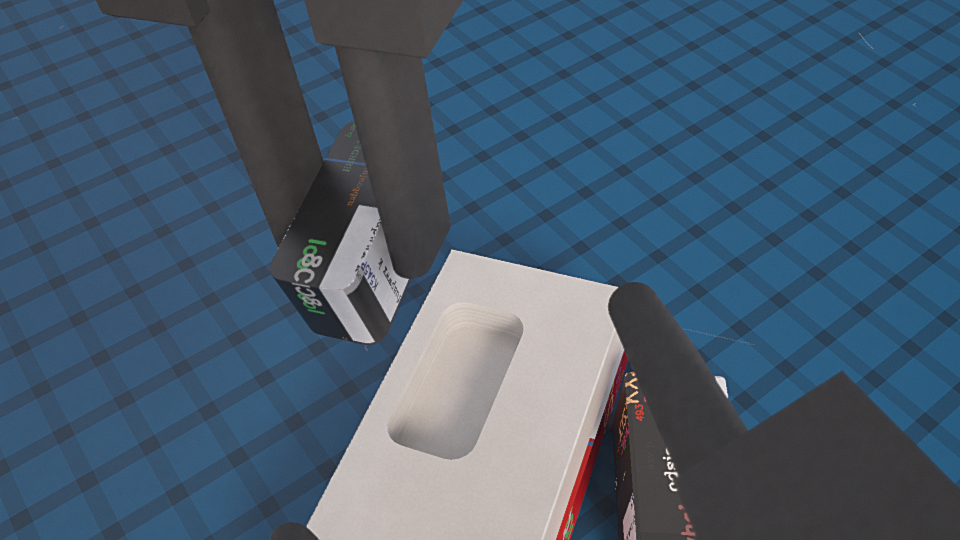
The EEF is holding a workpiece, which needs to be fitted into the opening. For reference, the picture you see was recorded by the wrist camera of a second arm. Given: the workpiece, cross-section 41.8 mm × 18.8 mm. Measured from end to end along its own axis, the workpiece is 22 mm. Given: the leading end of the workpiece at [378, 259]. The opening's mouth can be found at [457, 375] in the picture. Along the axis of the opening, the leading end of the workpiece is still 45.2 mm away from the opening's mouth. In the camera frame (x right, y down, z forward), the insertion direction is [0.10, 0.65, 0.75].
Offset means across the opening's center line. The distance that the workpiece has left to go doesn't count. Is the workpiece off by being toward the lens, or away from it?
Away from the lens, 4.6 mm.
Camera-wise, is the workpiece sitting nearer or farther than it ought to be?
farther
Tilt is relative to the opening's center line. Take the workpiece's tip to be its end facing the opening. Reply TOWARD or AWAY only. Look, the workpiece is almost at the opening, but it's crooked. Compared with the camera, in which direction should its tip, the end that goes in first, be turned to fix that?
TOWARD
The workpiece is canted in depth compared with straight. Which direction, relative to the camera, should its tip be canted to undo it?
Toward the camera
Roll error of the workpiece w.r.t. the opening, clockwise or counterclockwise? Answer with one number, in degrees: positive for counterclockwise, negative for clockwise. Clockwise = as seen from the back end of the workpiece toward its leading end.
1
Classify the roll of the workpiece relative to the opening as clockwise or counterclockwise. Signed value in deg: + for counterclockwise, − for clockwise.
1
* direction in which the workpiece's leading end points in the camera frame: [0.20, 0.55, 0.81]
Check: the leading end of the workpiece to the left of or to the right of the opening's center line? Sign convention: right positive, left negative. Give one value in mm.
-11.9
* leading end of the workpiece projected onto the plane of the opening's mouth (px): [410, 372]
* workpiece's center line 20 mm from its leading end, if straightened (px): [360, 194]
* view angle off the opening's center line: 34°
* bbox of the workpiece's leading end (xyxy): [303, 181, 448, 348]
